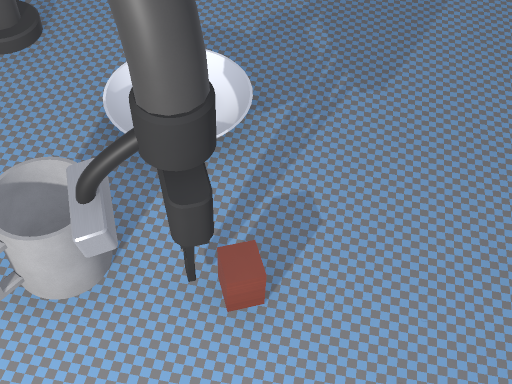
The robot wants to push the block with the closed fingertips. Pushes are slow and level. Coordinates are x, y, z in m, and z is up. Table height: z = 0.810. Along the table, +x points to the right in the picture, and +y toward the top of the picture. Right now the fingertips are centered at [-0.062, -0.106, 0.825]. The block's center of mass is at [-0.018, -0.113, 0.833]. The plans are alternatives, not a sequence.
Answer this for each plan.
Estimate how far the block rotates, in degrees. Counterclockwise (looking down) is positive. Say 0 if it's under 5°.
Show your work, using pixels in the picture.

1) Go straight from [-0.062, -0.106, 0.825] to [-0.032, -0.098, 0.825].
Center of mass: [241, 276]
Path: [190, 273] to [226, 266]
Looking along the push, its line passes 0.018 m left of the center of mass.
Pushing on the left turns it clockwise.
Answer: -15

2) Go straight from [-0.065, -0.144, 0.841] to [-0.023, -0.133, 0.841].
Center of mass: [241, 276]
Path: [182, 303] to [234, 292]
Looking along the push, its line passes 0.018 m right of the center of mass.
Pushing on the right turns it counterclockwise.
Answer: 15
